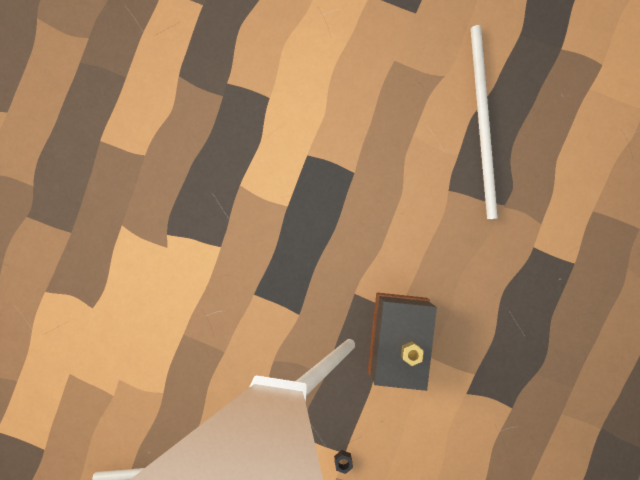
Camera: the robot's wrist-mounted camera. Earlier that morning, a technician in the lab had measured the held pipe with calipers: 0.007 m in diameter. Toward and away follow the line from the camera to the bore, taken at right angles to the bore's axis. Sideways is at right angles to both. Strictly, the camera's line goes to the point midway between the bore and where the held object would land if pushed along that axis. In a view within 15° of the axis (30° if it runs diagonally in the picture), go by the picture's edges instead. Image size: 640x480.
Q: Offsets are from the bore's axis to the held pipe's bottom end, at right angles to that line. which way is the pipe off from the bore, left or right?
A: left
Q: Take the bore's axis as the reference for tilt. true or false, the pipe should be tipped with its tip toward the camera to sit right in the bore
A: true
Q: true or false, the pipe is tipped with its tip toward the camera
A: false
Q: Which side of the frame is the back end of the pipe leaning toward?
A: Left
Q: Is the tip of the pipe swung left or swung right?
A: It's swung right.
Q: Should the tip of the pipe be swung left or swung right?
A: It should be swung left.
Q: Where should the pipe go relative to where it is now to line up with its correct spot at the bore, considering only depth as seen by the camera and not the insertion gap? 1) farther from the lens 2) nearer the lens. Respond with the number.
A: 1
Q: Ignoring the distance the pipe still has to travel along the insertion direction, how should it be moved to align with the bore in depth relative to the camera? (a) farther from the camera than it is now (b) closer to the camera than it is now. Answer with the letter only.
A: a
